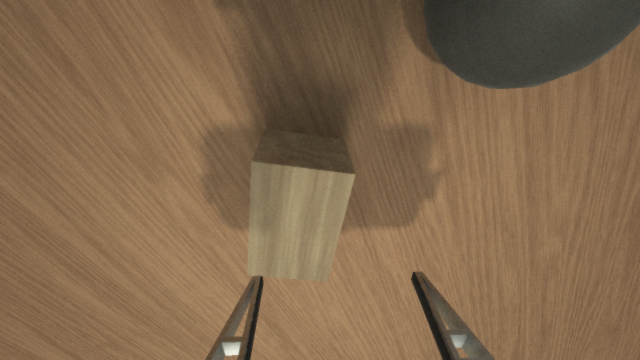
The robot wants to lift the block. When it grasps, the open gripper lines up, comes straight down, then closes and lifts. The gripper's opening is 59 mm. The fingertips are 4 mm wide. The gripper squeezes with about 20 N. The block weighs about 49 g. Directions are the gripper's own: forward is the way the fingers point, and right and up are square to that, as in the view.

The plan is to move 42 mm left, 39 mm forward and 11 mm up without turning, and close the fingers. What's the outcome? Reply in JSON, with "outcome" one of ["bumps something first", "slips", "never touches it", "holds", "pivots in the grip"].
{"outcome": "bumps something first"}

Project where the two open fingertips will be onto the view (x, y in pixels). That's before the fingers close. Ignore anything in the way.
(187, 201) and (307, 199)

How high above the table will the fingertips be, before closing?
11 mm

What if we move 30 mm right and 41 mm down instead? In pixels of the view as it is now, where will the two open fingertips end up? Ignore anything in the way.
(335, 335) and (458, 331)
